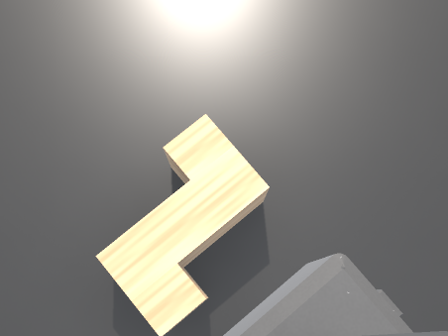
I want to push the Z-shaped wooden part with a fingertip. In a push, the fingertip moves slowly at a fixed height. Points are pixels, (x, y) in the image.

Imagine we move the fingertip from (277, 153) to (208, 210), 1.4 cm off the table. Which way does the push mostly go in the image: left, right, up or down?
left

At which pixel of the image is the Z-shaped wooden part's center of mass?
(186, 226)

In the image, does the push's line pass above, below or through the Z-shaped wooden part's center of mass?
Through it

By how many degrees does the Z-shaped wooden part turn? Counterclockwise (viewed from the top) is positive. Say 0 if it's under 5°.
0
